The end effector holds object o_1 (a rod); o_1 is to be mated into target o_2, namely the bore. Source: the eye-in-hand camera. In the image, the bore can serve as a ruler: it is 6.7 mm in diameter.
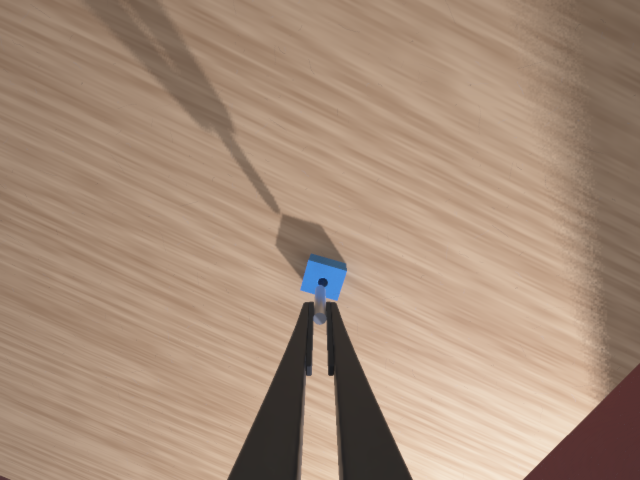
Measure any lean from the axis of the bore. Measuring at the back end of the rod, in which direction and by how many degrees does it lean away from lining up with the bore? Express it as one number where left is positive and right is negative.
-4°
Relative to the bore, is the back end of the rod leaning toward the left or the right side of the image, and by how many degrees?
Toward the right side, 4 degrees
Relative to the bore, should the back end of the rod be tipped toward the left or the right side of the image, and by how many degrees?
Toward the left side, 4 degrees
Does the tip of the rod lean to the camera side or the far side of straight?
It leans to the far side, by 2°.
